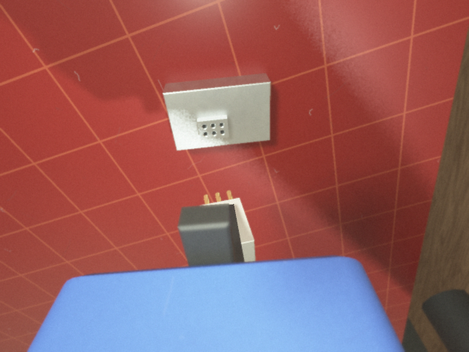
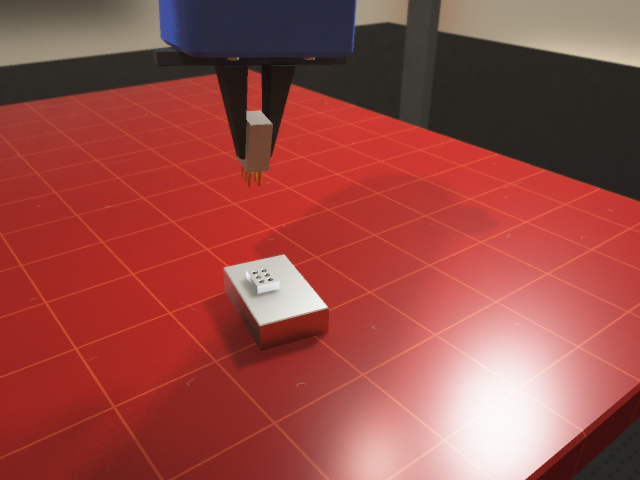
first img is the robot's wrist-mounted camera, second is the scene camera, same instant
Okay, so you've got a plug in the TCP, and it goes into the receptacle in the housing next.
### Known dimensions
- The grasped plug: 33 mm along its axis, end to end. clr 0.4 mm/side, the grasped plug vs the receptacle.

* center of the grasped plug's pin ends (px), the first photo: (218, 198)
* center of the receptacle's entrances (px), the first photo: (213, 129)
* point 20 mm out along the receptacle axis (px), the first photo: (214, 147)
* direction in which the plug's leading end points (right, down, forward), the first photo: [-0.20, -0.54, 0.82]
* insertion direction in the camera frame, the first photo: [-0.09, -0.61, 0.78]
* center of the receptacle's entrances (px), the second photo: (262, 275)
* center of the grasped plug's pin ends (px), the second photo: (251, 180)
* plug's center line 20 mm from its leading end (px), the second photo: (253, 143)
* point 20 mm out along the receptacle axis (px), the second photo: (261, 243)
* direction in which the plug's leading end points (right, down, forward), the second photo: [-0.13, 0.83, 0.55]
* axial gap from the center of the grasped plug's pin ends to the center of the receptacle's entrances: 5.63 cm
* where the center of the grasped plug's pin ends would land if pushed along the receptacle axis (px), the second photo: (255, 277)
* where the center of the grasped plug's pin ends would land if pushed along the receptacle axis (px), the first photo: (214, 135)

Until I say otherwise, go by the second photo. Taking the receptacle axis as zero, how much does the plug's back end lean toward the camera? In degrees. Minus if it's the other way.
5

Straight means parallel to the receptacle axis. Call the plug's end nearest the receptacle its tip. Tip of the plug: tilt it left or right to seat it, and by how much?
Right by 6°

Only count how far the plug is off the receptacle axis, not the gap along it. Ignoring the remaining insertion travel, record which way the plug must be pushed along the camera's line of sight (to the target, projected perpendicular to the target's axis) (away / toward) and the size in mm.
Away, 1.2 mm

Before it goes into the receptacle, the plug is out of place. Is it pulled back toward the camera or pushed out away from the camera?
Pulled back

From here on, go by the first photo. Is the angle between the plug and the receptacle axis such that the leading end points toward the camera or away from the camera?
away

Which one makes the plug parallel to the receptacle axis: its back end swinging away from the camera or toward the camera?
away
